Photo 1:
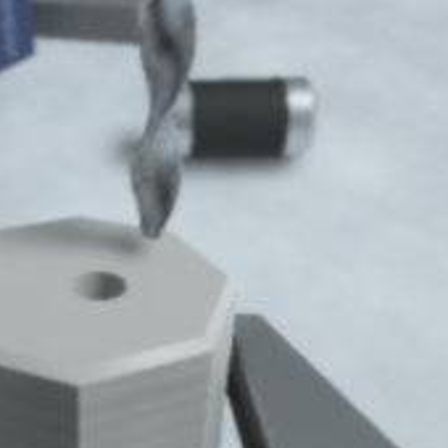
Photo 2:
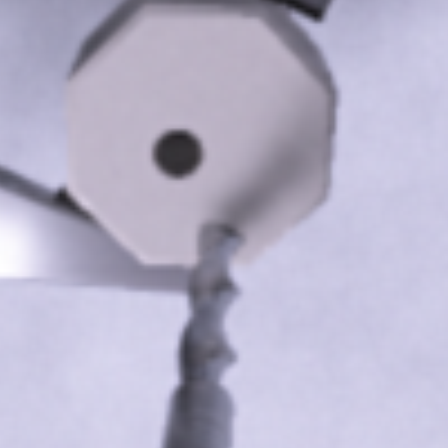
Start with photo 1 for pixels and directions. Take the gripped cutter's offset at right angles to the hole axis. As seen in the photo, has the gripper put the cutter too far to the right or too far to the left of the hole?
It has put it too far to the right.

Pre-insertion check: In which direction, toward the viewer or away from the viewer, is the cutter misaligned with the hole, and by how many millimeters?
Away from the viewer, 9 mm

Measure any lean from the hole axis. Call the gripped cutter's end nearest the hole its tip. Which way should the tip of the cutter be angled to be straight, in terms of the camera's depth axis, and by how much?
Toward the camera, 3°

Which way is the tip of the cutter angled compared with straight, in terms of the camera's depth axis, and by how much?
Away from the camera, 3°

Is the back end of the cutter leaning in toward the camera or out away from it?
toward

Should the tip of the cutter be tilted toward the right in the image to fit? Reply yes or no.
yes

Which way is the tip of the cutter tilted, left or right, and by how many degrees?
Left, 2 degrees
